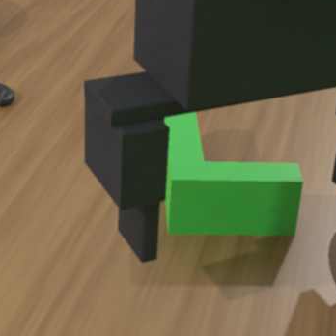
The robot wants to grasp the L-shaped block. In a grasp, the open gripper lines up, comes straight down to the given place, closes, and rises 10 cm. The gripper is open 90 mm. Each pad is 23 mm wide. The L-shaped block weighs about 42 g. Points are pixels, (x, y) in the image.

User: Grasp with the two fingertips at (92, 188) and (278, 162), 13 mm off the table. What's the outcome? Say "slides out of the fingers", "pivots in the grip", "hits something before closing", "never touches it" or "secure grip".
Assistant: secure grip
